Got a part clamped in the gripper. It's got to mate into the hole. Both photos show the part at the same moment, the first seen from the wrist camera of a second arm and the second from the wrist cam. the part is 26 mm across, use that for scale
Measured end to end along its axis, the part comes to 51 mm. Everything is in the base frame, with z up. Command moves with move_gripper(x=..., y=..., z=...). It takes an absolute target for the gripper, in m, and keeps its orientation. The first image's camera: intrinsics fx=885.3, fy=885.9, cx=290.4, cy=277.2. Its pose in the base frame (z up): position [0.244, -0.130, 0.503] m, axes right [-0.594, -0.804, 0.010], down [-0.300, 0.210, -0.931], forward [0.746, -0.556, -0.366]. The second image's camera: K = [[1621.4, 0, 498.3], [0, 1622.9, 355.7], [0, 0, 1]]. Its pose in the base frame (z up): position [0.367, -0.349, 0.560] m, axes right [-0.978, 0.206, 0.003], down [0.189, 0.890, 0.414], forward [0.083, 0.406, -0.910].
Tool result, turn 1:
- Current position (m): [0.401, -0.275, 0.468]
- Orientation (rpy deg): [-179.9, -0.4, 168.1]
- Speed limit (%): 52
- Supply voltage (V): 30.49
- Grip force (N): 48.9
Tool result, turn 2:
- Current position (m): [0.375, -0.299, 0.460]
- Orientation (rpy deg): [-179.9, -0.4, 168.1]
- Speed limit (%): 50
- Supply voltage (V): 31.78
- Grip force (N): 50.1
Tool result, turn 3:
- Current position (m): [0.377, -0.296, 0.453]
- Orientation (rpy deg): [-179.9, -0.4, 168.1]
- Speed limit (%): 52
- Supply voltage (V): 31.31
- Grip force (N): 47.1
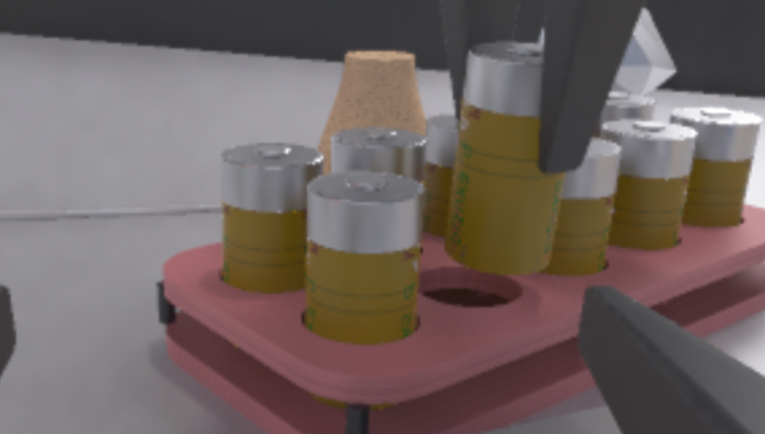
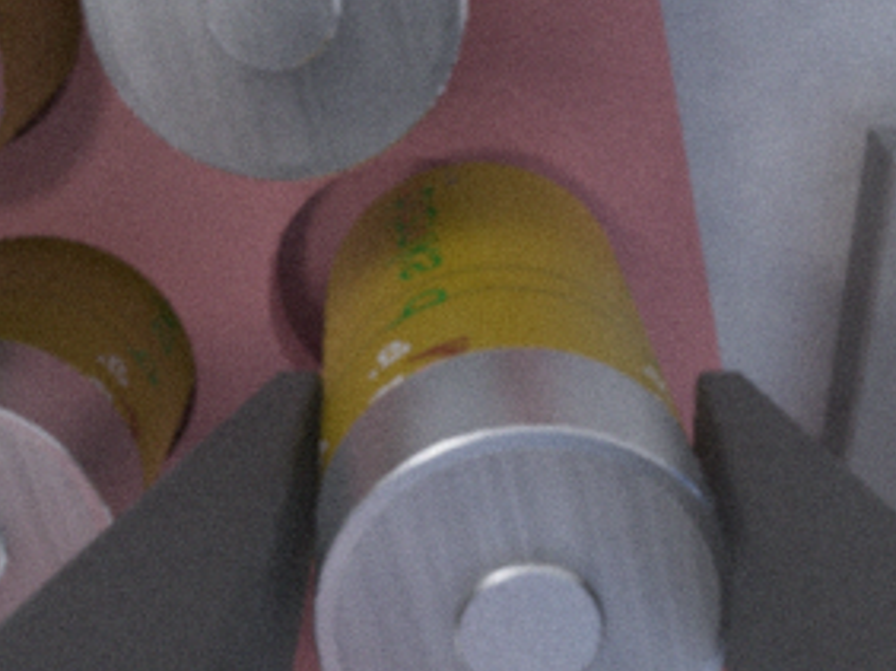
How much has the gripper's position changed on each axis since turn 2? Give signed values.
[0.002, 0.003, -0.007]
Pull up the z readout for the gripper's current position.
0.453
